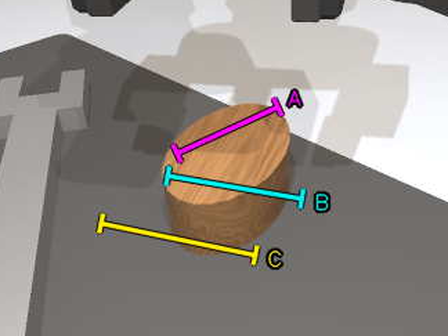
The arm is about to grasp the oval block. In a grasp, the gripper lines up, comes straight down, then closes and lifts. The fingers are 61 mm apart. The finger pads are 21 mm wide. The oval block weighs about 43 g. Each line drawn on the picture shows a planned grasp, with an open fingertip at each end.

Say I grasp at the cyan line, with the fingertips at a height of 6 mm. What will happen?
It's held firmly, and lifts cleanly.
